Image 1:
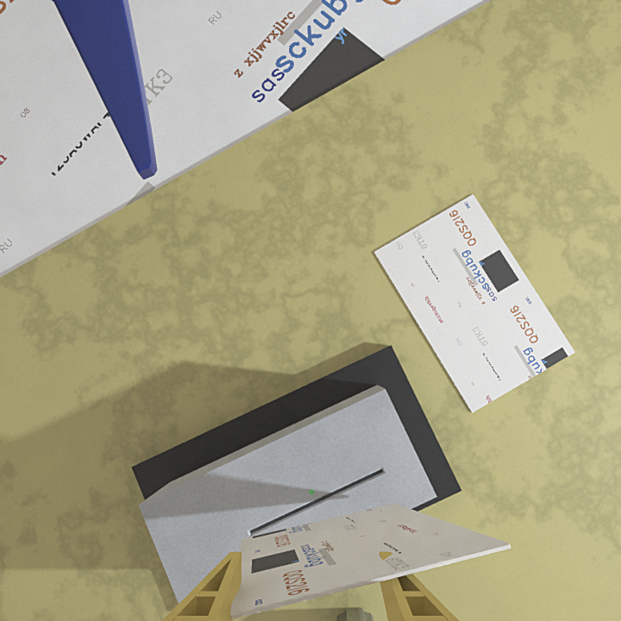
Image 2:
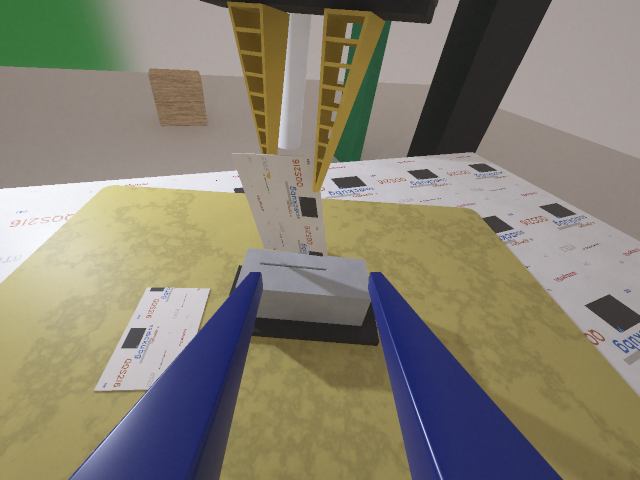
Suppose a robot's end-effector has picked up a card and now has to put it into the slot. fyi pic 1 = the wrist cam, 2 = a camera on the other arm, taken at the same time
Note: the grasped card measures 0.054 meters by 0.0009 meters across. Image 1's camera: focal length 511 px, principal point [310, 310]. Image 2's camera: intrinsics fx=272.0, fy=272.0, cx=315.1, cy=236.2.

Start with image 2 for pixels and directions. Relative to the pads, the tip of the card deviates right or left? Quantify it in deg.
6° right
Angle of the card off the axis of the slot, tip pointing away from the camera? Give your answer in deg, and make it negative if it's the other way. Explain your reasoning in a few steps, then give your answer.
Tip at [295, 252]
50 mm back along its center line: [283, 203]
If it were straight, that would be at [299, 199]
The difference has a component of 3.5 px towards the camera
At about 0.8 px/mm, that's 3.5 / 0.8 = 4.4 mm
Its back end leans asin(4.4 / 50) = 5° that way, so its tip points away from the camera
So: 5
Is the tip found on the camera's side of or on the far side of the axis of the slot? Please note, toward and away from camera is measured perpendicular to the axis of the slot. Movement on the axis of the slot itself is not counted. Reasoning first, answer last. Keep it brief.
Image 2: tip at [295, 252], slot at [293, 266]
Image 1: tip at [320, 522], slot at [316, 501]
Let g be the gap along the axis, d the offset away from image 2's camera, and s the offset to the right in image 2
s ≈ -0.1 mm
In image 2 it looks 11.2 mm out along the axis: 0.69 g + 0.72 d = 11.2
In image 1 it looks 2.3 mm across the axis (right is positive): 0.57 d - 0.82 s = 2.3
Solving: g = 12.2 mm, d = 3.9 mm
So: Far side
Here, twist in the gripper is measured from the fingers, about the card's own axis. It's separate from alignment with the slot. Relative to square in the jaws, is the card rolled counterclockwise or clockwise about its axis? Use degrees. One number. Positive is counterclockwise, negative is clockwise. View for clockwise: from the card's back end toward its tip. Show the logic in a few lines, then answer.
Across its tip, its midline runs from [266, 248] to [325, 256]
Square in the fingers, that would run from [268, 244] to [323, 261]
So it's rolled about 11° counterclockwise
So: 11
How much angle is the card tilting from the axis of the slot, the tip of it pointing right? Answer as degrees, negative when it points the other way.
12
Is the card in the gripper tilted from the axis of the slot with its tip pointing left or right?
Right
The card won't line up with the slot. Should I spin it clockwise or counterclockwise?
Spin it 14° counterclockwise.
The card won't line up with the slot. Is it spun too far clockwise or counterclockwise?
It's spun 14° too far clockwise.
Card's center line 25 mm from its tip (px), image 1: [330, 532]
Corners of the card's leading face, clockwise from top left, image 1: [246, 537], [390, 504], [390, 506], [246, 540]
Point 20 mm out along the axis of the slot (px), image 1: [313, 518]
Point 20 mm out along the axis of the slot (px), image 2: [295, 248]
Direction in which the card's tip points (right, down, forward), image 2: [0.10, 0.70, 0.70]
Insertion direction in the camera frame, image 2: [-0.11, 0.76, 0.64]
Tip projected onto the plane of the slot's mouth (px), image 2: [294, 263]
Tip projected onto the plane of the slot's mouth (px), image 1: [321, 511]
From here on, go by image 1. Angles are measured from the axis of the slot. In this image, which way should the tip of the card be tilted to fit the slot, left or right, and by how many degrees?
Right, 7 degrees
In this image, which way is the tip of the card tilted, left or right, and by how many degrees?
Left, 7 degrees
